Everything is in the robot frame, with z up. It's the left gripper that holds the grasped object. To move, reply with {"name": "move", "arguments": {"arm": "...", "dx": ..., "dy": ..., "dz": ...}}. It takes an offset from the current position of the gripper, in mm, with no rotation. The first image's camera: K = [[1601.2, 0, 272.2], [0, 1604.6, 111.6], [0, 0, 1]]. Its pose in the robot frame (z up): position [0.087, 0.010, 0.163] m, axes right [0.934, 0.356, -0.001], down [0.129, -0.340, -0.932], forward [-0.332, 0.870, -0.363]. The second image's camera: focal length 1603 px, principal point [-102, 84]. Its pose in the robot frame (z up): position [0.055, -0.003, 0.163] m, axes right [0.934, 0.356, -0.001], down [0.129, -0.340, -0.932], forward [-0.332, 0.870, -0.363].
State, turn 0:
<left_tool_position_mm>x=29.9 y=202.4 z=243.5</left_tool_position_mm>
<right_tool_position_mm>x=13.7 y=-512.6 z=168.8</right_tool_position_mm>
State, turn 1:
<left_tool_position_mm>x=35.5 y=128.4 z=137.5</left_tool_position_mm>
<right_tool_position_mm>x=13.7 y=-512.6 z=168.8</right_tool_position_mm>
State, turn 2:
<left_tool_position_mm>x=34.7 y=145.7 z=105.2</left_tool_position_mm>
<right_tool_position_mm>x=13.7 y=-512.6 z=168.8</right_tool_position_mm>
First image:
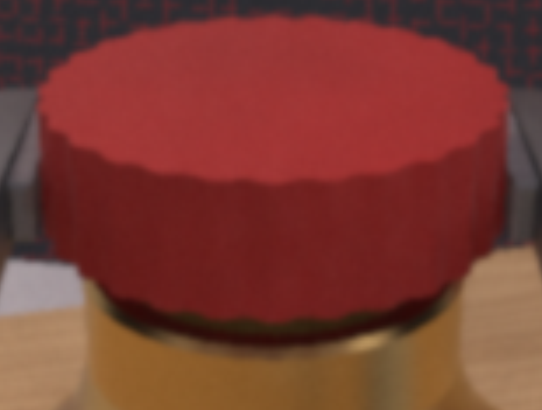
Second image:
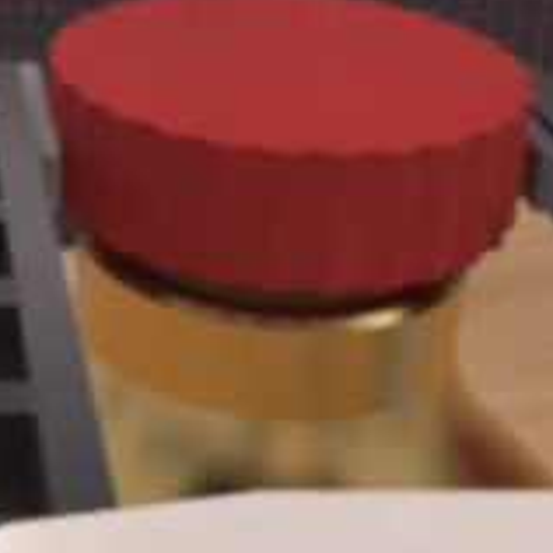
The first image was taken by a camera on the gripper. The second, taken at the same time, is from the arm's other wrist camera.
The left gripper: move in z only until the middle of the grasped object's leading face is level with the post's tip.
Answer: {"name": "move", "arguments": {"arm": "left", "dx": 0.0, "dy": 0.0, "dz": -4.5}}

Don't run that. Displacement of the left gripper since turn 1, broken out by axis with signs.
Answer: x=-0.8 y=17.3 z=-32.3

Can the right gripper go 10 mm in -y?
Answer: {"name": "move", "arguments": {"arm": "right", "dx": 0.0, "dy": -10.0, "dz": 0.0}}
